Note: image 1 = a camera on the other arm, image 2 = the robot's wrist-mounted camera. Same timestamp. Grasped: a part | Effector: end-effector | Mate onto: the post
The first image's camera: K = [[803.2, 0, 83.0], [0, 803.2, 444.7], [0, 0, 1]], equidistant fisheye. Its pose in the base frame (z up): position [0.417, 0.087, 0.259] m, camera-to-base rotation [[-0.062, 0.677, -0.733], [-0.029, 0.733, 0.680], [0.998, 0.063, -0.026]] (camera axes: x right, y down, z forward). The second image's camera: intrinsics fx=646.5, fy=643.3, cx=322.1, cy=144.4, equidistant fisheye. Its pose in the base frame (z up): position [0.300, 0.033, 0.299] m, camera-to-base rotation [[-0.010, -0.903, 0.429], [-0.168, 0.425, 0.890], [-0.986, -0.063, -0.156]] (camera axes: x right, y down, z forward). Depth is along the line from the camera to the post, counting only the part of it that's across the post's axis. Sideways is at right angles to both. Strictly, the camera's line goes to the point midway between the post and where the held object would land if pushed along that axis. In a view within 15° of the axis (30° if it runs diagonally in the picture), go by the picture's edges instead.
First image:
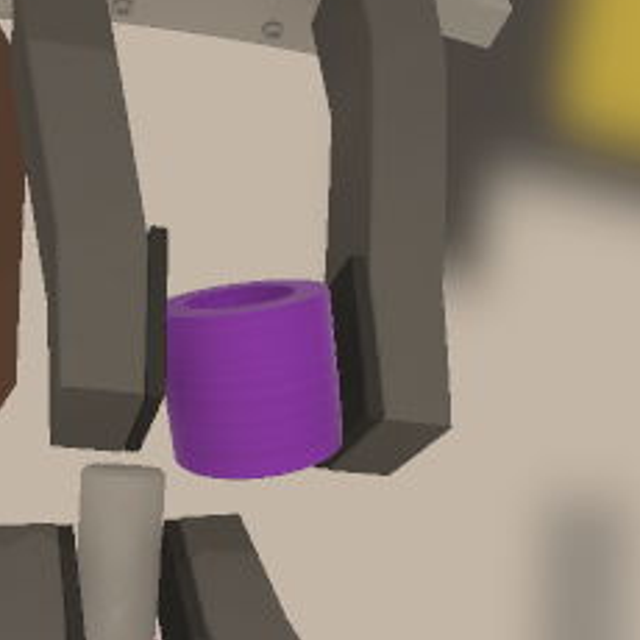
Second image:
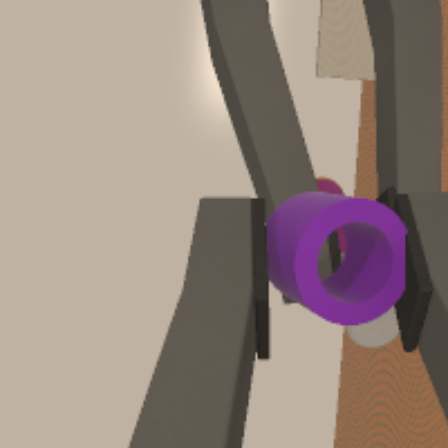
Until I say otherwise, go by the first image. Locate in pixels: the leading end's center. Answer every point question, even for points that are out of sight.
(258, 446)

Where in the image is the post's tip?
(123, 466)

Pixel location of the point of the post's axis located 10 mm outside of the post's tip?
(127, 404)

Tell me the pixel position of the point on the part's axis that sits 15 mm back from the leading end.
(245, 338)

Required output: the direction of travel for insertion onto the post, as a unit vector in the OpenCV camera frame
[-0.05, 1.00, 0.06]

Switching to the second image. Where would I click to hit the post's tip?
(376, 325)

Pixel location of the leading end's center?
(313, 247)

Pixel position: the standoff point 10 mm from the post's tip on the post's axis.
(386, 347)

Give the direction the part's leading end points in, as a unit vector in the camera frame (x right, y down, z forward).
[-0.38, 0.01, 0.92]

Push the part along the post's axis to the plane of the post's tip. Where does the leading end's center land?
(309, 237)

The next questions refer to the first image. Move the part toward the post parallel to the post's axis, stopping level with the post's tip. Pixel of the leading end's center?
(255, 486)

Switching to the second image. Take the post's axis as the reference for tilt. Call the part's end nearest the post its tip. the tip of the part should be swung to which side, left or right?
right

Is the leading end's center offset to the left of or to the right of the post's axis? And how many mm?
6.3 mm left

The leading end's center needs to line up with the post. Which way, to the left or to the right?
right

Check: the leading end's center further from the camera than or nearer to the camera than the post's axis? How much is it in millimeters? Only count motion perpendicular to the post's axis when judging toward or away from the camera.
27.1 mm nearer

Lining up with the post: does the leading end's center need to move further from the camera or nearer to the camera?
further

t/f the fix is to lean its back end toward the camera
false
